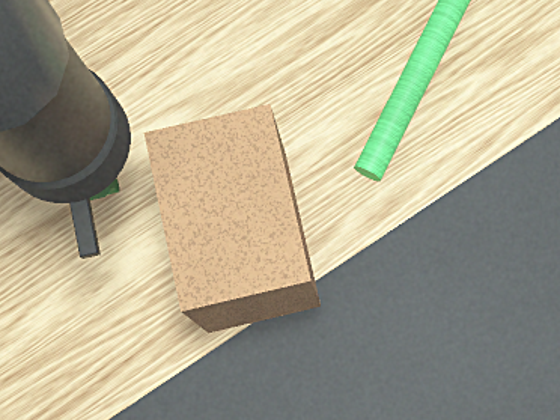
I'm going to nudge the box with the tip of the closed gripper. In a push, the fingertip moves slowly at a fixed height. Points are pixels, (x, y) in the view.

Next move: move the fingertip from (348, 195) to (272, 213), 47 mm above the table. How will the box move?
It slides along with almost no turn.
